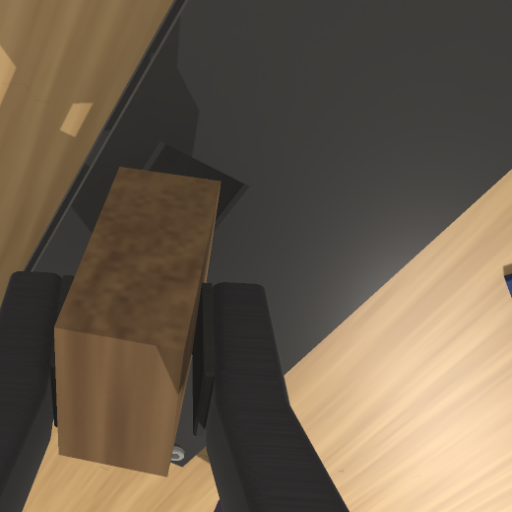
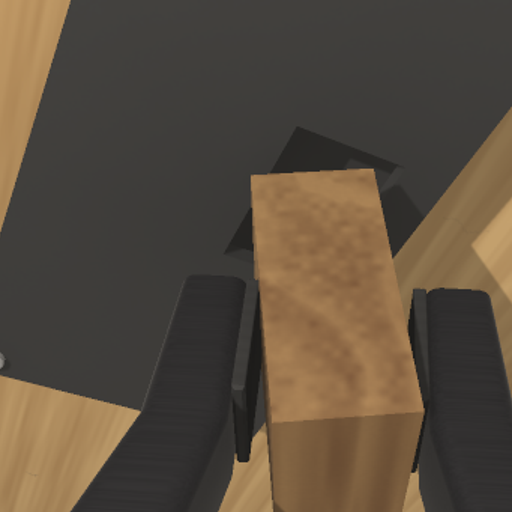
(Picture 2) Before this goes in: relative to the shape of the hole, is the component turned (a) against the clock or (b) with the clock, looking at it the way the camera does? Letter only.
a

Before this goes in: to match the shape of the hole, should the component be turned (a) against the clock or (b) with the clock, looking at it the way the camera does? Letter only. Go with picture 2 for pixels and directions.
b

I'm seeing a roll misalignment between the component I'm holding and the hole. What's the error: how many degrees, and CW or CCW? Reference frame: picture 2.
24.8° CCW

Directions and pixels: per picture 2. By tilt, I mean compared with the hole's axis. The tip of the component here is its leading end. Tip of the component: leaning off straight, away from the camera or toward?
Toward

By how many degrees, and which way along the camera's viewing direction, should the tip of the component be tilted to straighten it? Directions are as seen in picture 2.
2.7° away from the camera

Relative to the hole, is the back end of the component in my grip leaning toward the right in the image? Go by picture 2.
Yes
